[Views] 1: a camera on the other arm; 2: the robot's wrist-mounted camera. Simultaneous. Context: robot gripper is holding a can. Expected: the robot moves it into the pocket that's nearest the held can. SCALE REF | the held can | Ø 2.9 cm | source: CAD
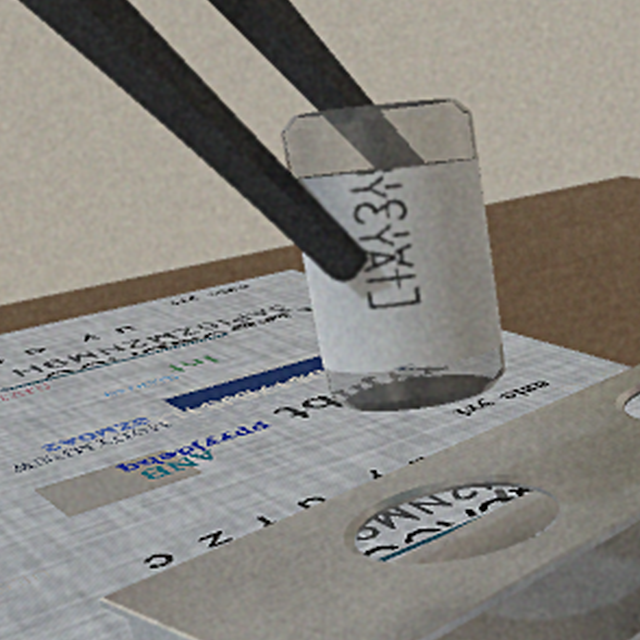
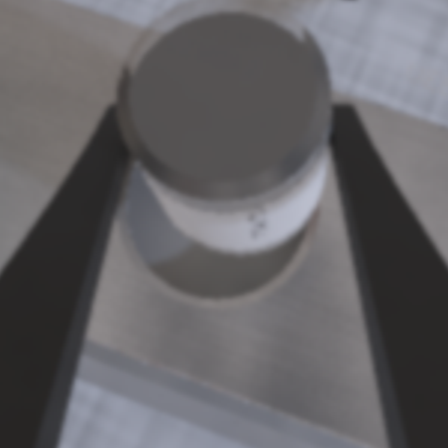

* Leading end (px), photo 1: (419, 391)
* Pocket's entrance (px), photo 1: (456, 515)
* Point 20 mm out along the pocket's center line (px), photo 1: (436, 406)
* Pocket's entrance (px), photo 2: (217, 200)
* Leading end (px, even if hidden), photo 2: (240, 169)
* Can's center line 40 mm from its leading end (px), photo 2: (224, 96)
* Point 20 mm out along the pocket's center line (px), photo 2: (215, 175)
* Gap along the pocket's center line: 2.40 cm
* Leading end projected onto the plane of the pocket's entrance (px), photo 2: (241, 199)
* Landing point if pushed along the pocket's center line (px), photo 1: (445, 525)
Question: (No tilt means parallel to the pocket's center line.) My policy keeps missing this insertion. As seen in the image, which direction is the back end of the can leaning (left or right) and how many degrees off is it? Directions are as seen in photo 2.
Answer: Left, 3 degrees
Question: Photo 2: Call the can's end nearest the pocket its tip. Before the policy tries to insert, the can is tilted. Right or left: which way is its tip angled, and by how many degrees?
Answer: Right, 3 degrees
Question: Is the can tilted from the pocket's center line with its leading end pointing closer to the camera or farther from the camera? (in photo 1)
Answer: Closer
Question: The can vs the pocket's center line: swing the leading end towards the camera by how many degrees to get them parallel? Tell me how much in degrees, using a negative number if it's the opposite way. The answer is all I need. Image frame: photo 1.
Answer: -3
